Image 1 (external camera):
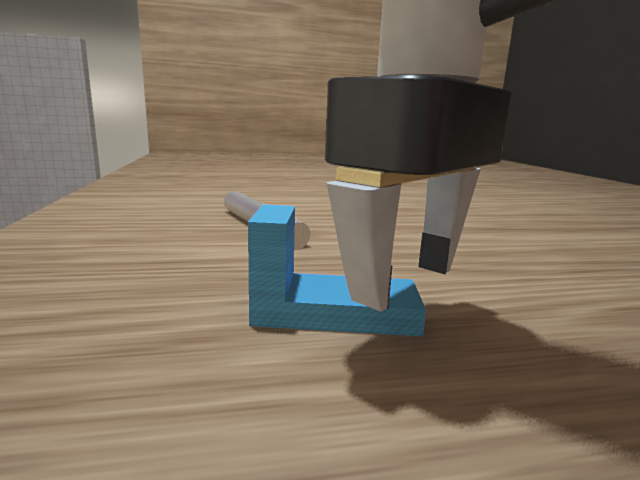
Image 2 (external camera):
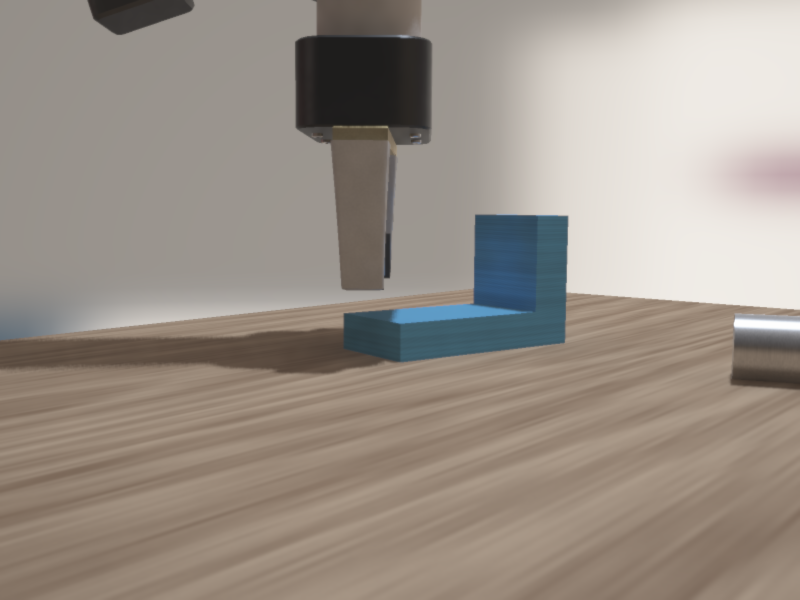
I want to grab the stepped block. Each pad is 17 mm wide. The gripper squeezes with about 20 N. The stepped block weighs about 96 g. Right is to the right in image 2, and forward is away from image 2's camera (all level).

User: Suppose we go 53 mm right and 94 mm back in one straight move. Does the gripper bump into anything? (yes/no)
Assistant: no
